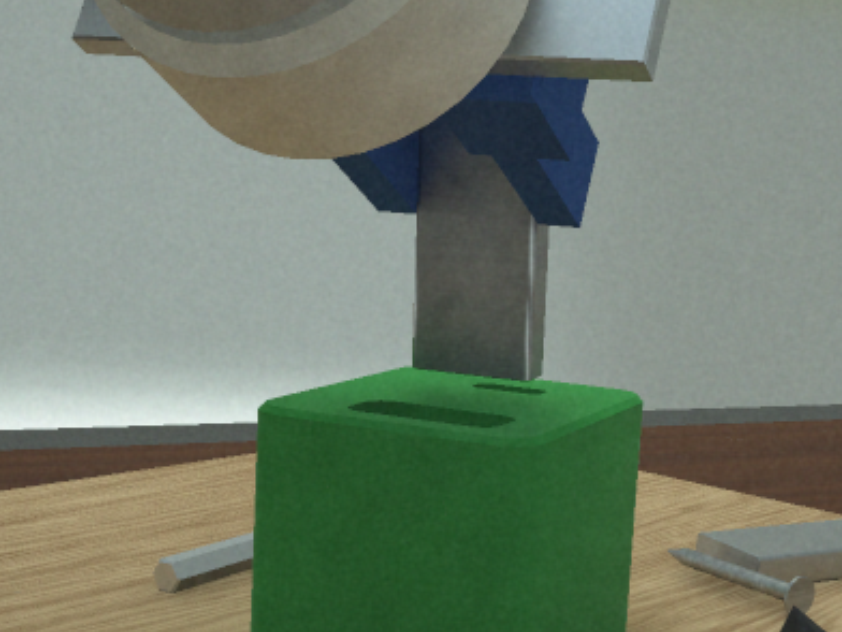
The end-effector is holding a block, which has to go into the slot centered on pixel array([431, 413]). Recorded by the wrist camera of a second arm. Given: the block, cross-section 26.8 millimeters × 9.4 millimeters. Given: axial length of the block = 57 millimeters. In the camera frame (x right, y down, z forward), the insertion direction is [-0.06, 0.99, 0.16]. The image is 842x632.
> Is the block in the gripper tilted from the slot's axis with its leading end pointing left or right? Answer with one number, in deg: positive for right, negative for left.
1
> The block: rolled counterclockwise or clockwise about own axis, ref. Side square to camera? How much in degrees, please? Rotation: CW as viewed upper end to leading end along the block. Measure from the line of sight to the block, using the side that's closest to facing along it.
22° clockwise
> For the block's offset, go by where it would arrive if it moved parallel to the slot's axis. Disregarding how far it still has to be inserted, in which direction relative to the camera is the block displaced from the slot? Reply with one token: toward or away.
away
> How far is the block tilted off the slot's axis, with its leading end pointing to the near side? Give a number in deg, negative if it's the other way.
-2
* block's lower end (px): [476, 371]
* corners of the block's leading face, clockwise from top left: [409, 368], [427, 361], [544, 375], [528, 382]
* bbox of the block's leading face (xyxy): [409, 361, 544, 382]
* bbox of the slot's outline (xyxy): [339, 398, 522, 429]
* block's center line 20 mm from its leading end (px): [480, 276]
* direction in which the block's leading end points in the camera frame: [-0.05, 0.98, 0.19]
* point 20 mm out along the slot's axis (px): [436, 313]
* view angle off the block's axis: 80°
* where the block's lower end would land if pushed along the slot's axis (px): [475, 401]
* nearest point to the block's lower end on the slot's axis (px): [432, 382]
